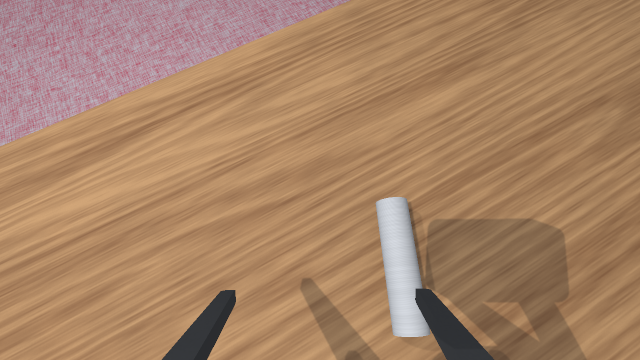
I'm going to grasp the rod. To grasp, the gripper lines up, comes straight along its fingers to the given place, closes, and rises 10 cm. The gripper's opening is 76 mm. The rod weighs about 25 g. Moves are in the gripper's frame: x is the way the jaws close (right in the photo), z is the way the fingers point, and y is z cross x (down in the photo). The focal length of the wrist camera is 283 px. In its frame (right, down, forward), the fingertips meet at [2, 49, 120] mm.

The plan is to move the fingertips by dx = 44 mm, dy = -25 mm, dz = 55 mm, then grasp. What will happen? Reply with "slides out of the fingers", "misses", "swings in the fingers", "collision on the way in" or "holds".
misses
